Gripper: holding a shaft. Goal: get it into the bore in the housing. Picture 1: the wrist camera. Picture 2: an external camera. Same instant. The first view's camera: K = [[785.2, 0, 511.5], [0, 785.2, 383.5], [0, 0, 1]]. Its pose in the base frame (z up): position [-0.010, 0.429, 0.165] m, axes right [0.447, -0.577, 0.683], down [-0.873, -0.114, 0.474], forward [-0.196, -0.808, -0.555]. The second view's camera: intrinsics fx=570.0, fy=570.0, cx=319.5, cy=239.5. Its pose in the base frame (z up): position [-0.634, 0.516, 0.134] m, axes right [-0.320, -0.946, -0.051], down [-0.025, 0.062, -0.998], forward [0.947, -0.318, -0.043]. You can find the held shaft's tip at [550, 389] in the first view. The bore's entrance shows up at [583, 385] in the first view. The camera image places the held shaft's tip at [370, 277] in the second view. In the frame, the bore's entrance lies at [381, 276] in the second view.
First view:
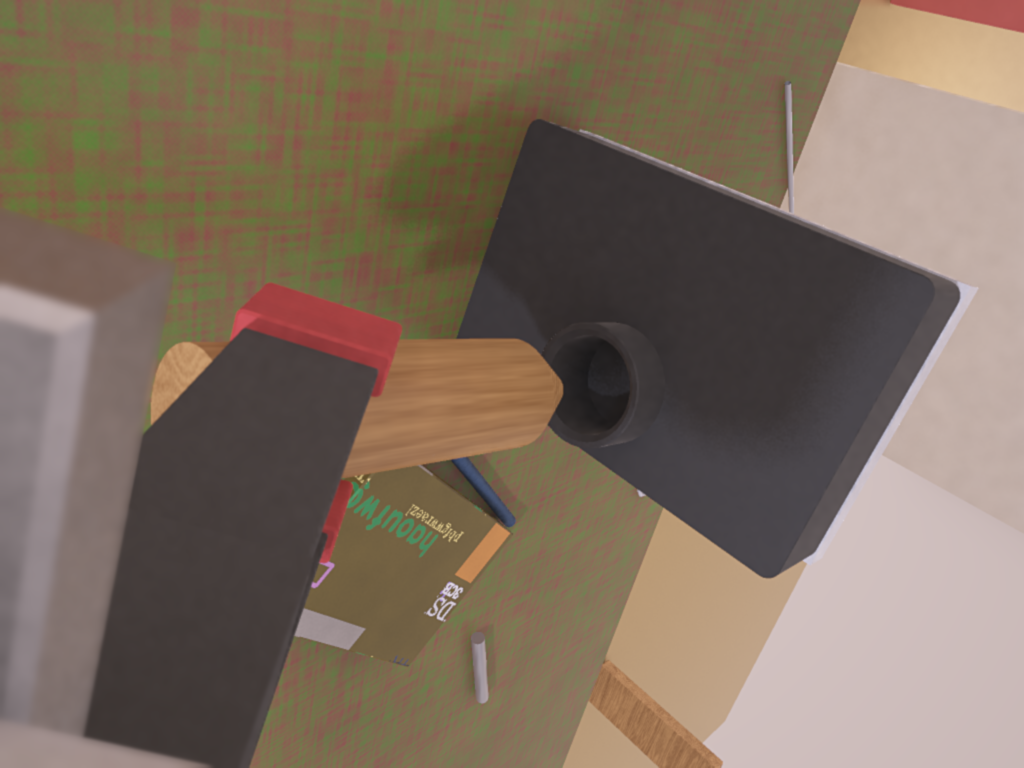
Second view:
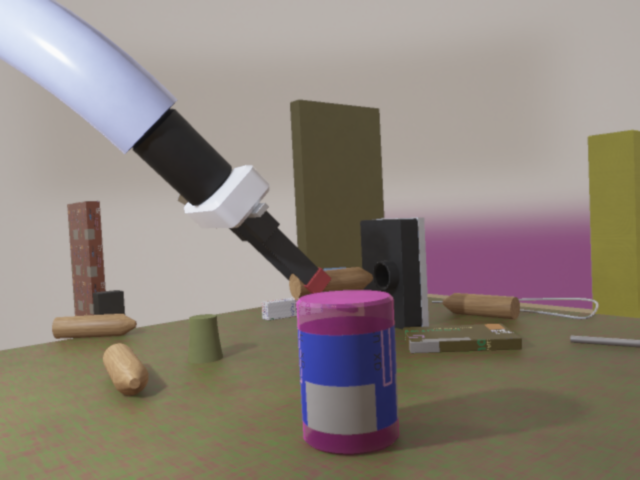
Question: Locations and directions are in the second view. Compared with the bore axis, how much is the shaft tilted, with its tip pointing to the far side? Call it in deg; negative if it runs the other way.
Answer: 0
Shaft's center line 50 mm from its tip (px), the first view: [402, 403]
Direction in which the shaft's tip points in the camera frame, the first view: [0.65, -0.05, 0.76]
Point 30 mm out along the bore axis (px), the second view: [358, 278]
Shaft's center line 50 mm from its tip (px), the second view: [332, 281]
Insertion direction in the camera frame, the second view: [0.87, -0.07, 0.49]
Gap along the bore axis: 14 mm
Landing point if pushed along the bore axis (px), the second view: [381, 276]
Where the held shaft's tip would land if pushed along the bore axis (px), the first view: [582, 386]
